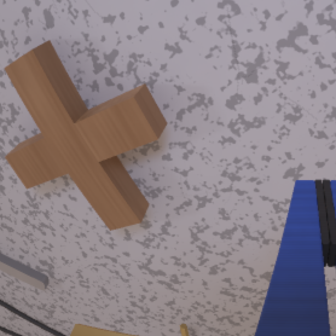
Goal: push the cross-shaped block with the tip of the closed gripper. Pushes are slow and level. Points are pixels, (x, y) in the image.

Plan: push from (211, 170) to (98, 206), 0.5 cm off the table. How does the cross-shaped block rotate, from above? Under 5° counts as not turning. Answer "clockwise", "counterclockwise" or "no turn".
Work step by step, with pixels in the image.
In the image, it goes mostly left.
The center of mass is at (77, 142). Projected to the push's height, it's at (80, 139).
The push's line passes below the center of mass.
Pushing left, below the center of mass, turns it clockwise.
Answer: clockwise
